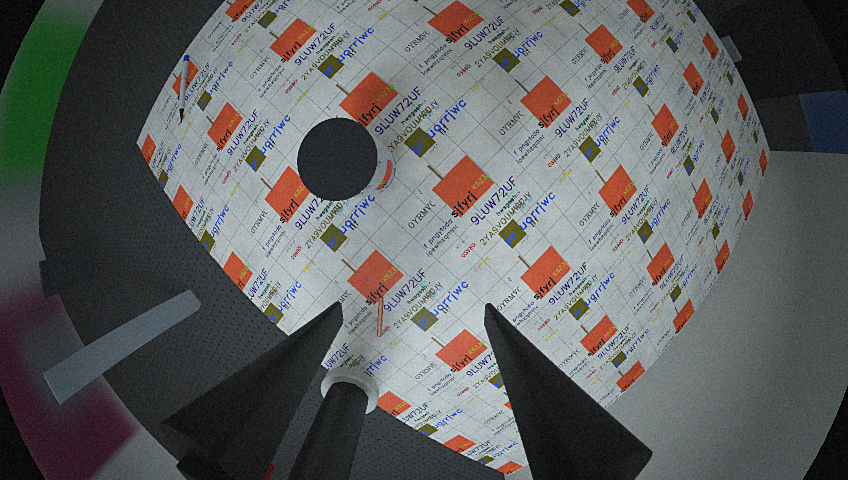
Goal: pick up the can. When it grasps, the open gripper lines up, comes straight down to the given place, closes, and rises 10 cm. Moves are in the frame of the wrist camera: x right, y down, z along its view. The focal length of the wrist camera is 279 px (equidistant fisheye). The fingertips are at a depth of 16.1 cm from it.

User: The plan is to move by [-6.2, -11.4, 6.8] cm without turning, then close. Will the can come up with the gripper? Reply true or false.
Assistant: true

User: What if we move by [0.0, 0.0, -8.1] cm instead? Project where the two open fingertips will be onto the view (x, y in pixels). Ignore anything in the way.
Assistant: [280, 367] and [534, 374]

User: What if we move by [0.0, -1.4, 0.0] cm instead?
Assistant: [341, 290] and [485, 291]

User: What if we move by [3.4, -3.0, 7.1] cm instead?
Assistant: [405, 257] and [506, 256]

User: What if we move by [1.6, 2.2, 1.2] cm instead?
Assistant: [372, 339] and [502, 339]

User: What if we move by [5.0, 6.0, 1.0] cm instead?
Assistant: [423, 391] and [542, 384]

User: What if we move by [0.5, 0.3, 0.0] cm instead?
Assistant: [350, 317] and [492, 318]

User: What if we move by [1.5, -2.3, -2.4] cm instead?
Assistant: [355, 281] and [524, 280]

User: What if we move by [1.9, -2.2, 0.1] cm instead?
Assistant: [372, 277] and [516, 277]
